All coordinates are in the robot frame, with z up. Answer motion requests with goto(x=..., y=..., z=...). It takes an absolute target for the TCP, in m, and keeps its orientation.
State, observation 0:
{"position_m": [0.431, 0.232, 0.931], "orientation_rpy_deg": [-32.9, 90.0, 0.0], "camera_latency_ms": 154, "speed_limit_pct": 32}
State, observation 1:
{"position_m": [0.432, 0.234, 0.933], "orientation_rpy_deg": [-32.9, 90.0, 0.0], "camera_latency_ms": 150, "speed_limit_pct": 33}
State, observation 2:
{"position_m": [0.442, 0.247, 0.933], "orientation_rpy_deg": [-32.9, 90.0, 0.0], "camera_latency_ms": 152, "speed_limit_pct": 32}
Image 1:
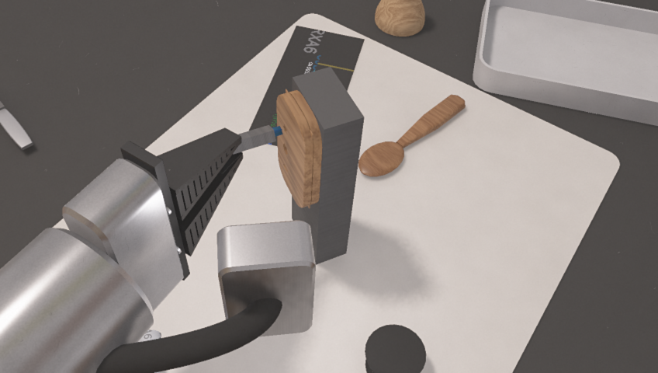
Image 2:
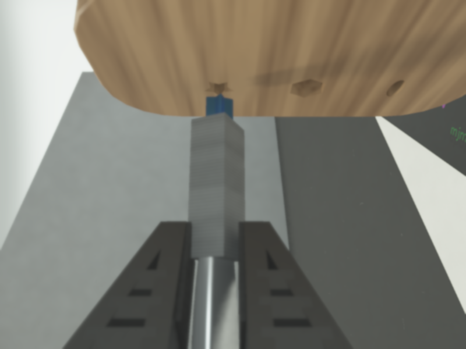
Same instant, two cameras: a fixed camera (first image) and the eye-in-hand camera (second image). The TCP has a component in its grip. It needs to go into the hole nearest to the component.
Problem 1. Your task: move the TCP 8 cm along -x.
goto(x=0.362, y=0.247, z=0.933)

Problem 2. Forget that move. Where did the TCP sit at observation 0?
[0.431, 0.232, 0.931]
